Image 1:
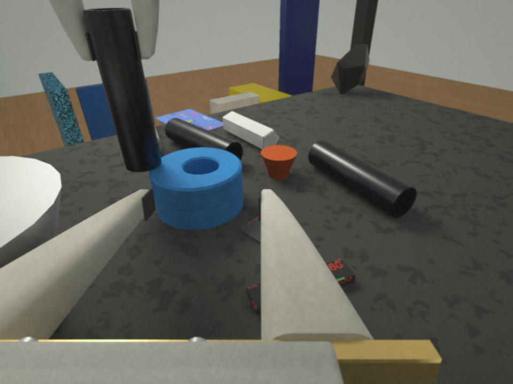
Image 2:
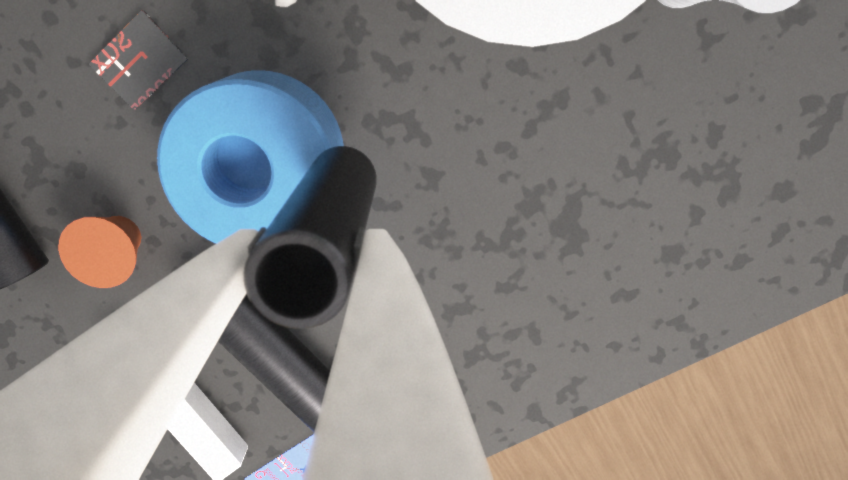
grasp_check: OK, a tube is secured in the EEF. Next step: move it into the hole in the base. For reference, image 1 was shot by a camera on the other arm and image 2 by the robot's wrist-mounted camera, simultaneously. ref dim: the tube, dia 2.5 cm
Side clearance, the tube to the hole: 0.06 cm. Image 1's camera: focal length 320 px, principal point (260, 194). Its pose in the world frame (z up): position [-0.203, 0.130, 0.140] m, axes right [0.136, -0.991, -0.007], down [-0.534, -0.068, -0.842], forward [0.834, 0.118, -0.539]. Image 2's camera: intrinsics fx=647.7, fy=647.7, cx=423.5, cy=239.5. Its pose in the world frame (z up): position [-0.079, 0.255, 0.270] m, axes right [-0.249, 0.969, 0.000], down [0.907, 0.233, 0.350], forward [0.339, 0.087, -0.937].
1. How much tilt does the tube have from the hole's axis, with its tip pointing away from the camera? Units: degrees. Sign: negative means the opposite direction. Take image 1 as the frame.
1
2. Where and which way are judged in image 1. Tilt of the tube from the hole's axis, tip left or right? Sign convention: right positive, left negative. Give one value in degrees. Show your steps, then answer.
Tip at (143, 163)
50 mm back along its center line: (127, 93)
If it were straight, that would be at (127, 93)
The difference has a component of 0.6 px left
At about 1.67 px/mm, that's 0.6 / 1.67 = 0.4 mm
Its tail end leans asin(0.4 / 50) = 0° that way
=> 0
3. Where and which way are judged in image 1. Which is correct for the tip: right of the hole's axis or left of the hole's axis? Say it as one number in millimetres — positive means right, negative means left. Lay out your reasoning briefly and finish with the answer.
Tip at (143, 163), hole at (201, 165)
Gap along the axis ≈ 2.4 mm
Pushed straight in, it lands at (144, 166)
Its miss has a component of 56.0 px left
Scale that way ≈ 1.42 px/mm
Offset = 56.0 / 1.42 = 39.4 mm
=> -39.4
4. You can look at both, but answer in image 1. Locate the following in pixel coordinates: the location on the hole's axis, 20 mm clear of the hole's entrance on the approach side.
(198, 139)
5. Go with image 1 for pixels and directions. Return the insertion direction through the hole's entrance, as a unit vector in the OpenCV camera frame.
[0.01, 0.84, 0.54]
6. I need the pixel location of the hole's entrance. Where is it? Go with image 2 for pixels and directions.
(235, 171)
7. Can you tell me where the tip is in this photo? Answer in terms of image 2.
(343, 179)
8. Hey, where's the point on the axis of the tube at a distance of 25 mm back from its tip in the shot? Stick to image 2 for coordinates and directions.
(334, 197)
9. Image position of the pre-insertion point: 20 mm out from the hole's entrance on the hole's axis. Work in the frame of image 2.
(219, 185)
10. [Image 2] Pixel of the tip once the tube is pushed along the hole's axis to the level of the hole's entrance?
(344, 177)
